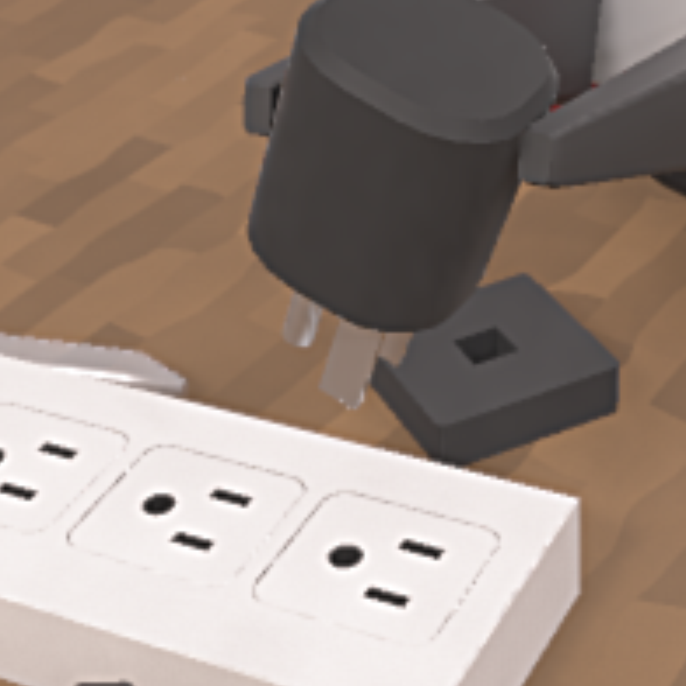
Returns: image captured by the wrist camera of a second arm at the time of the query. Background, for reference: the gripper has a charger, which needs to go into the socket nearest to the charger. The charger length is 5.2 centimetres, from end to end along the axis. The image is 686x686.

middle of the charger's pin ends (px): (330, 358)
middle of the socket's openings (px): (376, 565)
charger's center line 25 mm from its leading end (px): (375, 221)
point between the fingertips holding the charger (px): (390, 132)
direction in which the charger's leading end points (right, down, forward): [-0.26, 0.59, 0.77]
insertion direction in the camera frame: [0.09, 0.71, 0.70]
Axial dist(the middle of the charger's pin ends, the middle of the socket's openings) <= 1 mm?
no
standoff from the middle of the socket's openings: 43.4 mm
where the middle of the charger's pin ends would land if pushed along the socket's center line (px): (358, 581)
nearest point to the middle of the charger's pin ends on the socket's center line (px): (351, 341)
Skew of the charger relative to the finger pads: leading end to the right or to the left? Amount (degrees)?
left, 22°
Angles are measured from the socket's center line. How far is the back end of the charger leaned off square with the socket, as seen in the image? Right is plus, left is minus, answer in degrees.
19°
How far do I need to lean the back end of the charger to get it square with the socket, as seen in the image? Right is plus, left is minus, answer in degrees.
-19°
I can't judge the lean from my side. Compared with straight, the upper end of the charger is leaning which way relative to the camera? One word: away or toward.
toward
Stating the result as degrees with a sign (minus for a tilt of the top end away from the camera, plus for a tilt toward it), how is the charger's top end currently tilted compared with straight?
+10°
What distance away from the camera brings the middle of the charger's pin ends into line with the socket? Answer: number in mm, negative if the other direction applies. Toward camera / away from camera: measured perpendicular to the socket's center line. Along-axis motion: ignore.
3.6
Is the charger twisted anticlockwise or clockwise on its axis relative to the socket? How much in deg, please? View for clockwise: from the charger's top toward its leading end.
clockwise, 1°
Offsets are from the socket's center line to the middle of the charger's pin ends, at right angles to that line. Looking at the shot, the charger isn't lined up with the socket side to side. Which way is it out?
Left
